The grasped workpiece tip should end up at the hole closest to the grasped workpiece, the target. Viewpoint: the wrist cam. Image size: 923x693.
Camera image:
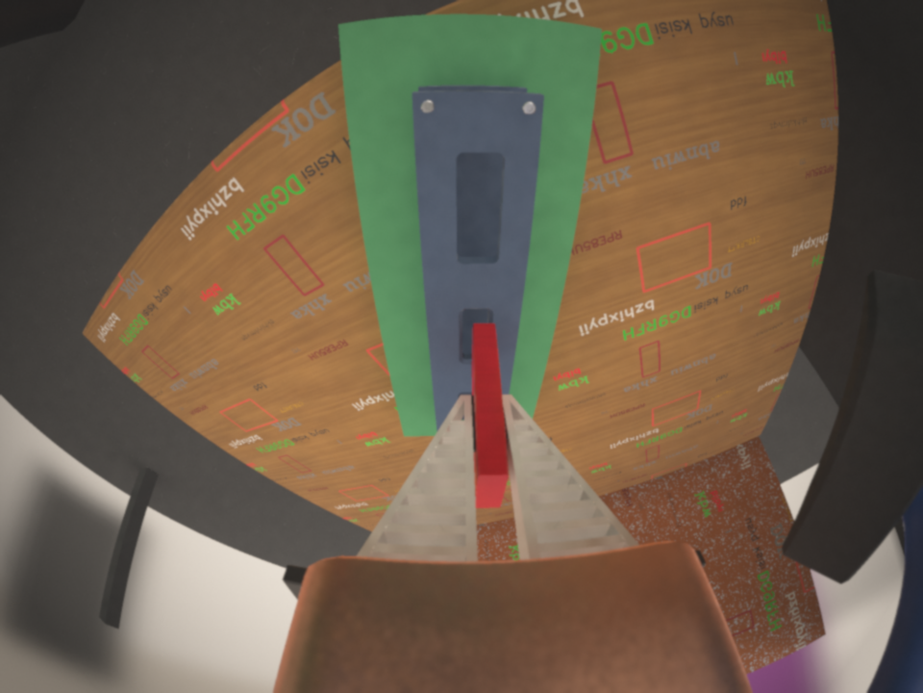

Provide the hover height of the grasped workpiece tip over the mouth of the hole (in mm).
4.8 mm
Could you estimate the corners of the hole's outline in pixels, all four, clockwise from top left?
[462, 311], [489, 311], [486, 361], [462, 362]
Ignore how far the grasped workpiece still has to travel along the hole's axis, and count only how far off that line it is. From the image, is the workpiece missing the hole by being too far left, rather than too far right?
No
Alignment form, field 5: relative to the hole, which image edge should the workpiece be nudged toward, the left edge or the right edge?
Left edge
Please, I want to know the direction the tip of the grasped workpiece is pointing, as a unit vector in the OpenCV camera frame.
[0.00, -0.70, 0.71]
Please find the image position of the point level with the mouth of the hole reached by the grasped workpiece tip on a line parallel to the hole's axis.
[482, 341]
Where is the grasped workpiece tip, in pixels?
[482, 347]
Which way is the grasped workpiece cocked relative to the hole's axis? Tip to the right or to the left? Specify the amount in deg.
Right, 2.1°
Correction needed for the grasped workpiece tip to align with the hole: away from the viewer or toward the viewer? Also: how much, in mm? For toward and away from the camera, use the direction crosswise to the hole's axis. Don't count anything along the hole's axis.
Toward, 3.0 mm
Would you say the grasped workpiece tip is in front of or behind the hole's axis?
Behind
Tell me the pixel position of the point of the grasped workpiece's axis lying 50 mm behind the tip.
[487, 428]
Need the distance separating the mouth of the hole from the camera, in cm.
19.3 cm
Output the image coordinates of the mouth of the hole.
[475, 338]
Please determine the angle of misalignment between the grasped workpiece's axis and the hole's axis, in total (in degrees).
2.1°
